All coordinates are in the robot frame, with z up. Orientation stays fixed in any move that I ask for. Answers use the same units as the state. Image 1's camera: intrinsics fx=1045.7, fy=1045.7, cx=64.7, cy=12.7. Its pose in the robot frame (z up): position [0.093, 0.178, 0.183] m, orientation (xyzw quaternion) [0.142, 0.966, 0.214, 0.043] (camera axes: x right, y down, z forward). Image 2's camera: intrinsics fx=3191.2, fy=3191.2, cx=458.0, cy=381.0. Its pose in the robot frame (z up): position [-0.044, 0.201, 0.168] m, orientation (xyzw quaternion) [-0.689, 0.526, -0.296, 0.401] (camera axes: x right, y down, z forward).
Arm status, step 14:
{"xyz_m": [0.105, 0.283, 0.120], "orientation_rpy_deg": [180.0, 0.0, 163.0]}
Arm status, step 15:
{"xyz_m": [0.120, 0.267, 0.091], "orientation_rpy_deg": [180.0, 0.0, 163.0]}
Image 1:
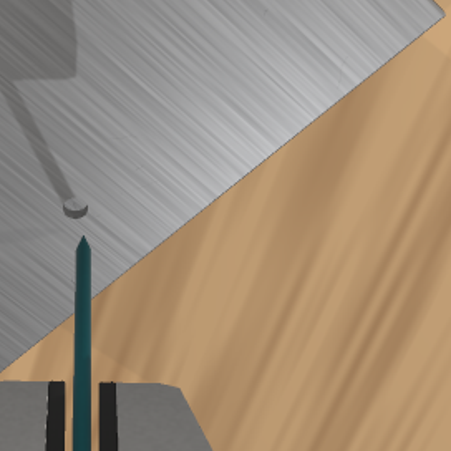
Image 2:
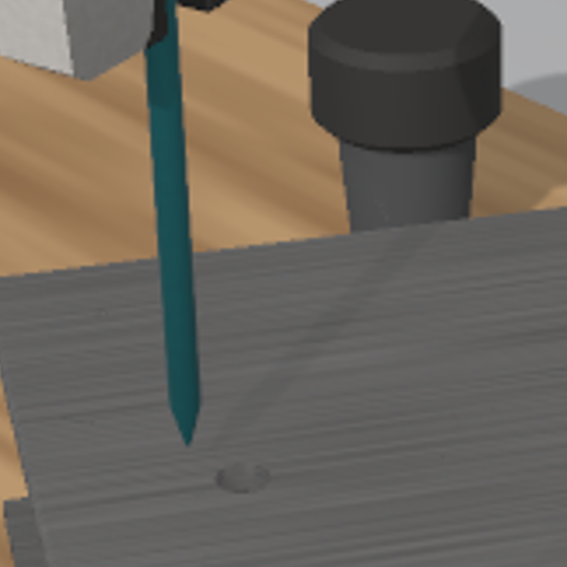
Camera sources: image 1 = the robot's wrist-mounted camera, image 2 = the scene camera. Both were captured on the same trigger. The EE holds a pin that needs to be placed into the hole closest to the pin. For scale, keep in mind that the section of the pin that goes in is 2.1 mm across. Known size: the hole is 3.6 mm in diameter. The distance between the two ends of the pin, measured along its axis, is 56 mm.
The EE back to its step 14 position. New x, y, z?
[0.105, 0.283, 0.120]
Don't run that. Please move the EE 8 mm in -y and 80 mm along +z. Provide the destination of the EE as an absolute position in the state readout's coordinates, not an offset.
[0.120, 0.259, 0.171]
